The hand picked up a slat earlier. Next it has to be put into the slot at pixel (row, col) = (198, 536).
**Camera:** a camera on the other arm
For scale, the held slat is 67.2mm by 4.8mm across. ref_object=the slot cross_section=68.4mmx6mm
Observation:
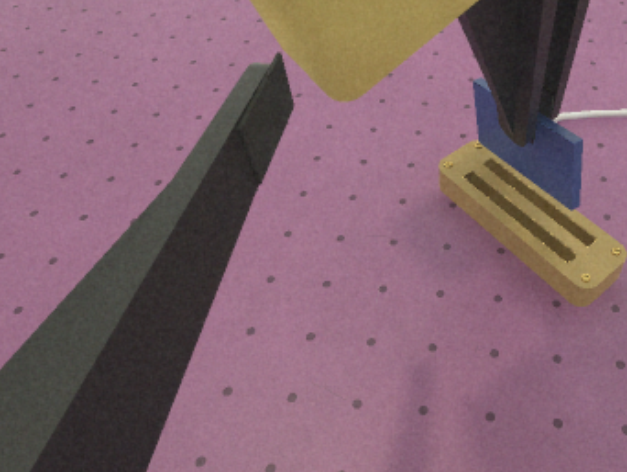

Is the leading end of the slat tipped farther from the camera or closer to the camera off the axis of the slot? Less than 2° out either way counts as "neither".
closer
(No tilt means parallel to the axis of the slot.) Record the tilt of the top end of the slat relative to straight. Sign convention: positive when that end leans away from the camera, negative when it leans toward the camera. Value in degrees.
7°
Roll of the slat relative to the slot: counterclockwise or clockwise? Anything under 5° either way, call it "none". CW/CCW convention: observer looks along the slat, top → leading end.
clockwise
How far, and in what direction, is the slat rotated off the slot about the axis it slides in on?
7 degrees clockwise
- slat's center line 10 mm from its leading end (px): (524, 154)
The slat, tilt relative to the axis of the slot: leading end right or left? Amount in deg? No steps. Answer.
7° right
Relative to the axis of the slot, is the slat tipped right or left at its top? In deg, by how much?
7° left
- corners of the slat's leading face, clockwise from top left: (478, 142), (486, 139), (579, 206), (571, 211)
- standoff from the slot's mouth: 12.6 mm
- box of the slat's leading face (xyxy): [478, 139, 579, 211]
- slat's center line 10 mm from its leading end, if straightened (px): (527, 156)
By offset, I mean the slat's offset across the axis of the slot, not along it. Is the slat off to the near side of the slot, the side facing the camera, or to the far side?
far
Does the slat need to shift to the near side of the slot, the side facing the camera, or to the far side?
near
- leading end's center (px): (525, 172)
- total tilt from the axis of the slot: 10°
